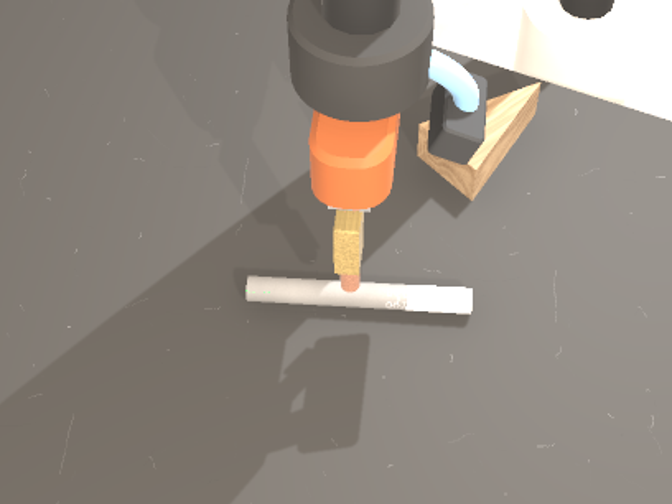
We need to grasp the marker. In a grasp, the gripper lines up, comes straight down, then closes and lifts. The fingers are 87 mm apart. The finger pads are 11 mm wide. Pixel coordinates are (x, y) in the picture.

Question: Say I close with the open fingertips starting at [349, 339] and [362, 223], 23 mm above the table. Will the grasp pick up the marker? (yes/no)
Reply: no
